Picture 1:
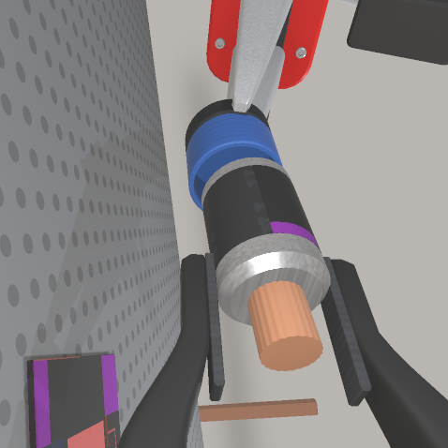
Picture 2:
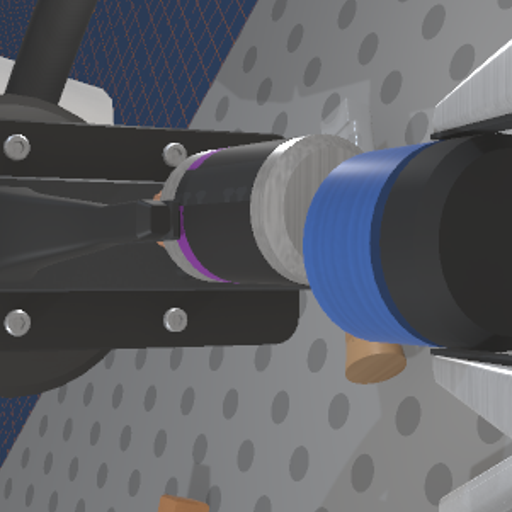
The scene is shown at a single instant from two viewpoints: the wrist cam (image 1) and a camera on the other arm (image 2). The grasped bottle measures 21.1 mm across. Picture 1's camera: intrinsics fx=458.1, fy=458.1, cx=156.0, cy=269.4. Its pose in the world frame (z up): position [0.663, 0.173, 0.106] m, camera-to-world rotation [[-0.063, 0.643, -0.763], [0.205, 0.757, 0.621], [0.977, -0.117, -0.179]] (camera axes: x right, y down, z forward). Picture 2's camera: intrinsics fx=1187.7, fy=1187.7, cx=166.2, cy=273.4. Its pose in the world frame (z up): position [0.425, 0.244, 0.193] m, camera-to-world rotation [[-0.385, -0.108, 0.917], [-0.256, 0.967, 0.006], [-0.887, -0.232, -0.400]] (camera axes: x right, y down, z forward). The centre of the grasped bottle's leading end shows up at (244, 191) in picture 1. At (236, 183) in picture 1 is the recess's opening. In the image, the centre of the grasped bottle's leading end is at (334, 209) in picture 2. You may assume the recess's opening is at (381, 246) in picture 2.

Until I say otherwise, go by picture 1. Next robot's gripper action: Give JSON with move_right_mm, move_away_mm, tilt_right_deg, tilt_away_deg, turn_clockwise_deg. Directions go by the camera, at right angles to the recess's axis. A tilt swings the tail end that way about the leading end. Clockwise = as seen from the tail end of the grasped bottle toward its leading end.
{"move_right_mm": -1.7, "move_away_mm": 5.1, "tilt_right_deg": -2, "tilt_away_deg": 0, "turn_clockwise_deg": 0}
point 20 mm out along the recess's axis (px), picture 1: (246, 235)
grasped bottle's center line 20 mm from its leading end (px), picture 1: (261, 248)
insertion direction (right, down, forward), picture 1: [0.00, -0.72, 0.69]
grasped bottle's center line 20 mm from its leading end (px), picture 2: (255, 214)
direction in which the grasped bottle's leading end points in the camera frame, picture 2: [0.48, 0.01, -0.88]
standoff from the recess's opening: 10 mm
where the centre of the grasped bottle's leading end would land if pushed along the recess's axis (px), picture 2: (381, 205)
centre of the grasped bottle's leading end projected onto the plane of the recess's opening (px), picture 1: (239, 166)
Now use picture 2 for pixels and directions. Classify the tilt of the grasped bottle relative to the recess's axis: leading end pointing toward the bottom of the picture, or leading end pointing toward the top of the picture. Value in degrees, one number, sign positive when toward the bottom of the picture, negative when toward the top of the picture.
1
